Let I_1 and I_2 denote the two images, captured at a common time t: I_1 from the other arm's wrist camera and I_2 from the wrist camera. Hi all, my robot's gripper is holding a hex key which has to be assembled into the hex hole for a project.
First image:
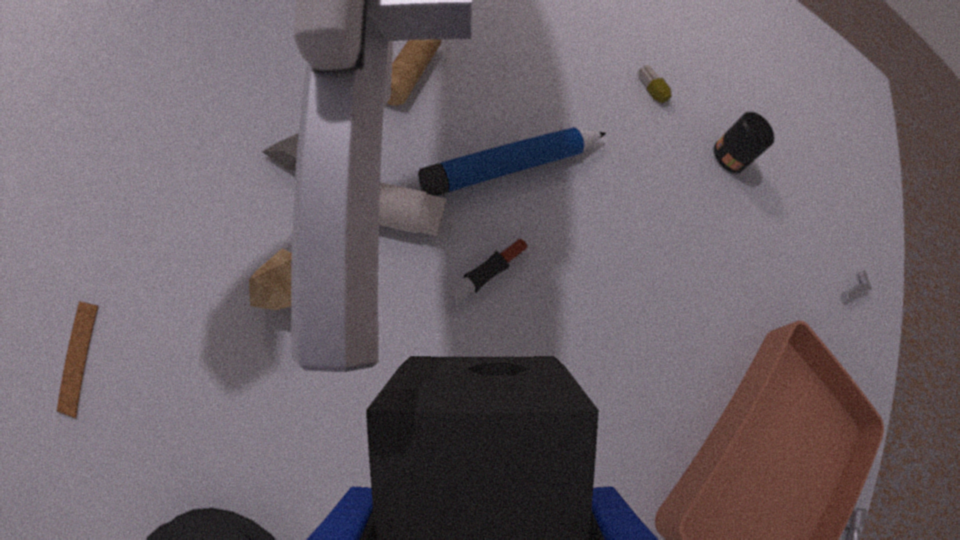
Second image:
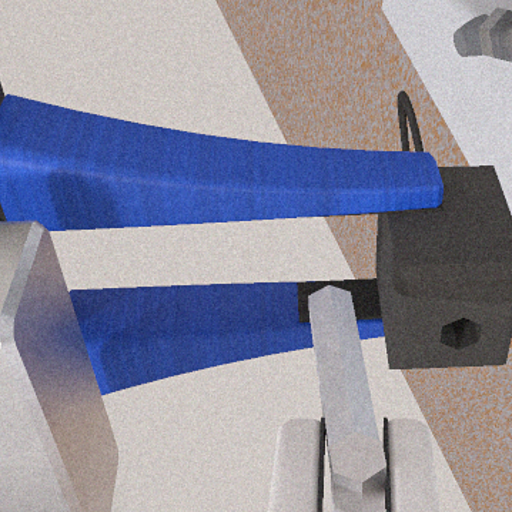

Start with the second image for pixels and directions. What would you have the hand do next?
Tilt the hex key's back end 4° left, pivoting on its tip. Shift the hex key 25 mm right and 22 mm away from the camera. Then guide it straight in.
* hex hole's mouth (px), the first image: [497, 369]
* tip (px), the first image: [334, 365]
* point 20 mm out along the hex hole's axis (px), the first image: [497, 241]
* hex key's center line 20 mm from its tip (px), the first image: [337, 168]
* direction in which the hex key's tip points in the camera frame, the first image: [0.00, 1.00, -0.04]
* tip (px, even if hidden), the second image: [329, 301]
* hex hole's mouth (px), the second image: [460, 334]
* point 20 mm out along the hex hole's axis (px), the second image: [478, 407]
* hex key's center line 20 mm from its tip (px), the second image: [342, 380]
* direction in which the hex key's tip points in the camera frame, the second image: [-0.13, -0.67, 0.73]
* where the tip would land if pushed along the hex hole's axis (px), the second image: [327, 277]
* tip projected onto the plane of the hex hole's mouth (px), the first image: [338, 427]
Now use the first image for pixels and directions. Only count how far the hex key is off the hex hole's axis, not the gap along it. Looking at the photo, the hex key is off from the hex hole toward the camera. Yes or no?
Yes
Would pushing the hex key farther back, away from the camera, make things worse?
No
